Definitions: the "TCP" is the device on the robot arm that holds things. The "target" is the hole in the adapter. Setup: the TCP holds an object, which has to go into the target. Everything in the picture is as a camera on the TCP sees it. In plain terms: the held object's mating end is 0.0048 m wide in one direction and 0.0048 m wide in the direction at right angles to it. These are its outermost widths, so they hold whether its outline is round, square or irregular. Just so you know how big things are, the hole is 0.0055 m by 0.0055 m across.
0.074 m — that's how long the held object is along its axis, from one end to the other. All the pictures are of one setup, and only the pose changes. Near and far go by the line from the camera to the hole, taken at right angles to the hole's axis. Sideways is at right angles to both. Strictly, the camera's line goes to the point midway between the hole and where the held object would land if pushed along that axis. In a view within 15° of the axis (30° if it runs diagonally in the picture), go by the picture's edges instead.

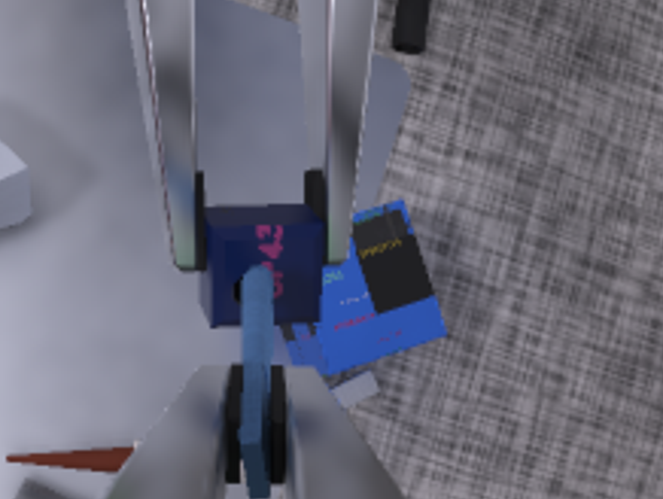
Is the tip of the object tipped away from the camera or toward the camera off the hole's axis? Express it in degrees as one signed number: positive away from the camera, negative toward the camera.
6
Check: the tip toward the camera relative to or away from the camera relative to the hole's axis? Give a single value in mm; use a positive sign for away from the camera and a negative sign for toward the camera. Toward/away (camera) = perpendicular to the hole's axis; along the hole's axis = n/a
-1.5
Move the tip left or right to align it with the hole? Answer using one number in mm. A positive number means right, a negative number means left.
-2.4
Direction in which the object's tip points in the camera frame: [0.01, -0.32, 0.95]
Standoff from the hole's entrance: 0.6 mm

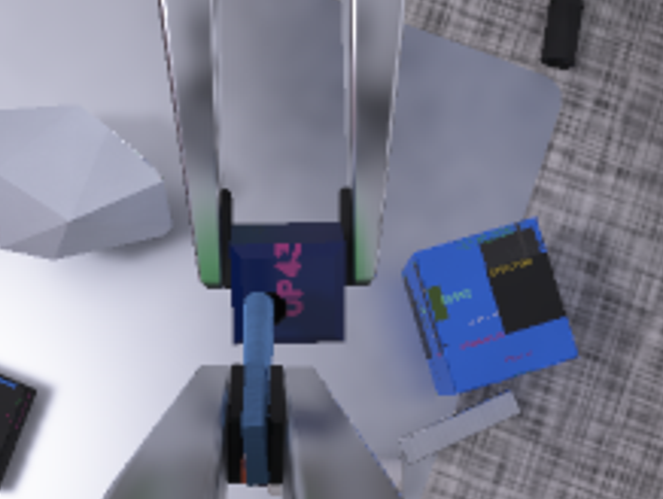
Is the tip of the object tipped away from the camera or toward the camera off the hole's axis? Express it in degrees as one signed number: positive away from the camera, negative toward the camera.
5
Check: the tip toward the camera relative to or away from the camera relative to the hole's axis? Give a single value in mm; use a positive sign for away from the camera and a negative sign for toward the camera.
-0.7
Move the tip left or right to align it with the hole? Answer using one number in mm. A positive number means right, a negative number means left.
1.8
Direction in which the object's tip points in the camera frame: [0.01, -0.23, 0.97]
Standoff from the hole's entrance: 0.4 mm

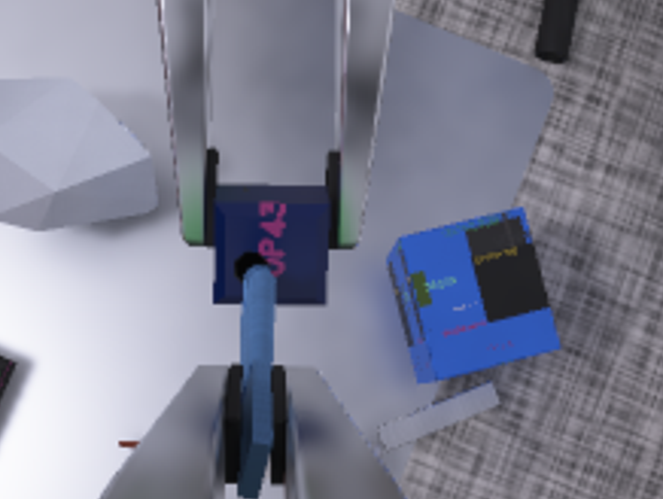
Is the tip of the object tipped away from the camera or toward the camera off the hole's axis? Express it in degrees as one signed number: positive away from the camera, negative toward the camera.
0
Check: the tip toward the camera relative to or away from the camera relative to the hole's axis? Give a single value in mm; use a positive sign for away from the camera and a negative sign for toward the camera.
1.5
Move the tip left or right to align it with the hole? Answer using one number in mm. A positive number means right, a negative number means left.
-1.3
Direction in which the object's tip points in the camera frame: [0.01, -0.32, 0.95]
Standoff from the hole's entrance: 0.8 mm

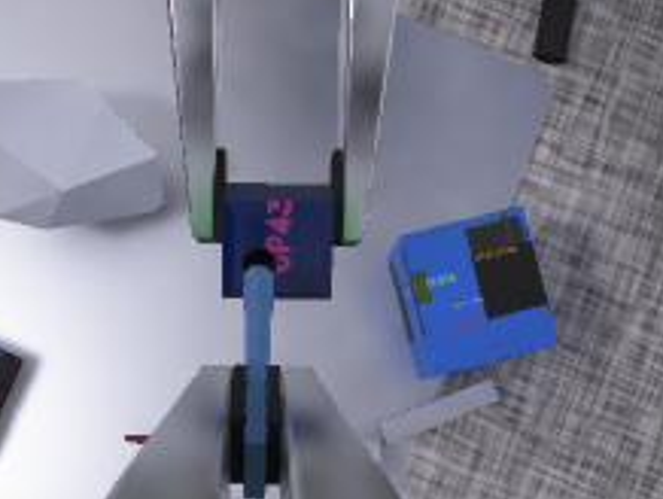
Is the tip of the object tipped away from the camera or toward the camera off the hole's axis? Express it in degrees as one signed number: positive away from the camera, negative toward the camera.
0
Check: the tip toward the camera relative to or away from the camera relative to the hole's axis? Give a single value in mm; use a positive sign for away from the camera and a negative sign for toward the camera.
0.0
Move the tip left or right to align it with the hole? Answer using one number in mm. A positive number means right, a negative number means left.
0.0
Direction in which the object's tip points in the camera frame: [0.01, -0.32, 0.95]
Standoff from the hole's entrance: 8.5 mm

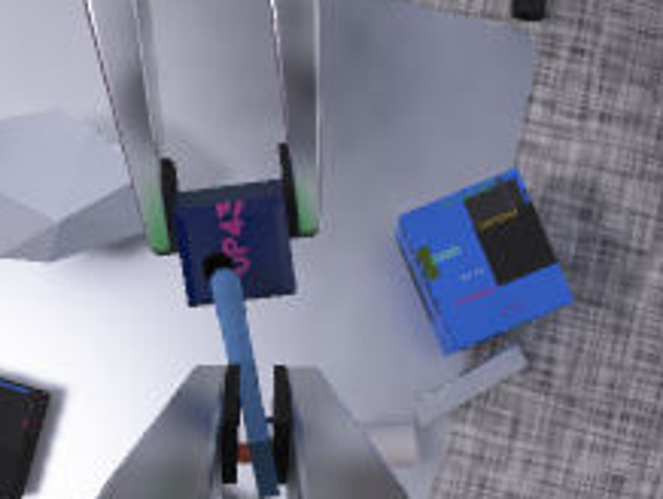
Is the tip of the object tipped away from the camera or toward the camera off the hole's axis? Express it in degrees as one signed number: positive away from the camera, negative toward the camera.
1
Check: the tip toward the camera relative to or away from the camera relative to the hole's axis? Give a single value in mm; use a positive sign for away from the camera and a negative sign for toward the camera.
0.0
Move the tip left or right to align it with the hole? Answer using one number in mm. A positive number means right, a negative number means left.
-1.4
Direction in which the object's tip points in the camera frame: [-0.09, -0.31, 0.95]
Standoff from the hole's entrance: 7.1 mm

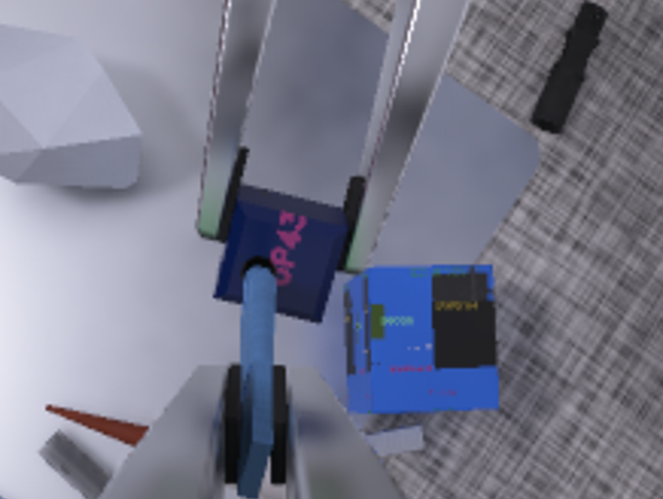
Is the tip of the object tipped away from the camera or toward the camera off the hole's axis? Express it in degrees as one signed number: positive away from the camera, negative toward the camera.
0
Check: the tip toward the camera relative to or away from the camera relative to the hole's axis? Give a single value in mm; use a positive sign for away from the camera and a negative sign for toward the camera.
0.2
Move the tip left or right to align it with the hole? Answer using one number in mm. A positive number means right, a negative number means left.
0.0
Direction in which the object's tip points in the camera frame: [0.01, -0.32, 0.95]
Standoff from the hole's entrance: 3.1 mm

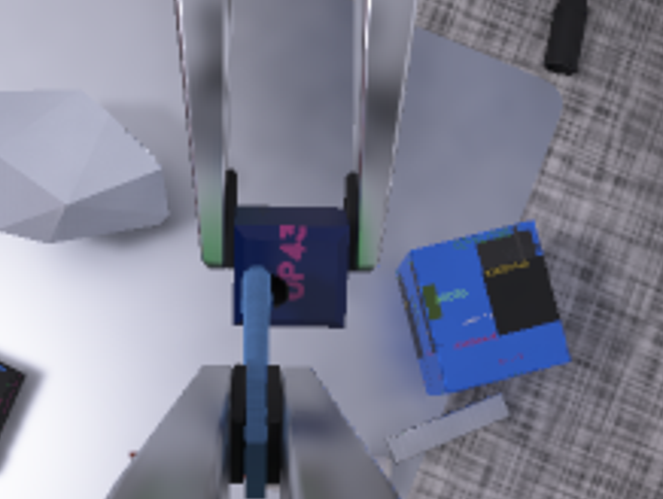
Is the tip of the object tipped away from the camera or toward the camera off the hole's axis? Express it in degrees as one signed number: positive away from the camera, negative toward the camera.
0
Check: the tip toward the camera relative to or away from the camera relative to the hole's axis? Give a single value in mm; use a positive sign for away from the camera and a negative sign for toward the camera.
-2.2
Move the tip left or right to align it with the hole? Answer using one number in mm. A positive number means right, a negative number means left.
2.5
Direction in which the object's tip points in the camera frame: [0.00, -0.32, 0.95]
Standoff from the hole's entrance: 0.2 mm

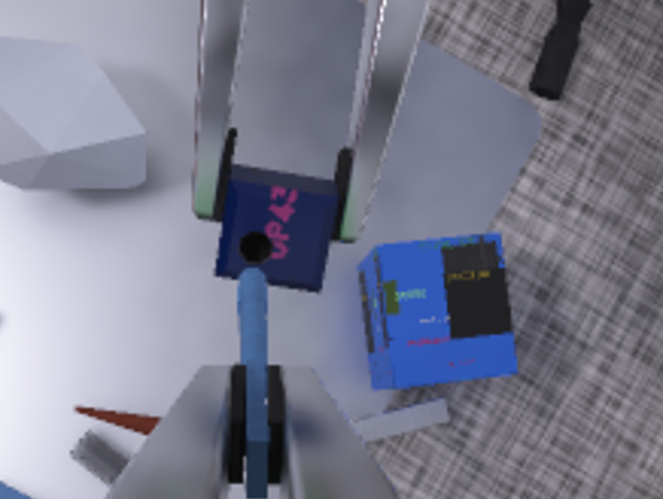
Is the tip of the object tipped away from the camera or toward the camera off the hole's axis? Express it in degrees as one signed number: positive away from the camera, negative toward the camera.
1
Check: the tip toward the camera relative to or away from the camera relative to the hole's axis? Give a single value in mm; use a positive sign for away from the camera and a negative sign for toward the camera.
3.0
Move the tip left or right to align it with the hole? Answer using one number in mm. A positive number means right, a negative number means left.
0.5
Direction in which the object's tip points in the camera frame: [-0.01, -0.31, 0.95]
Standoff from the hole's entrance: 10.5 mm
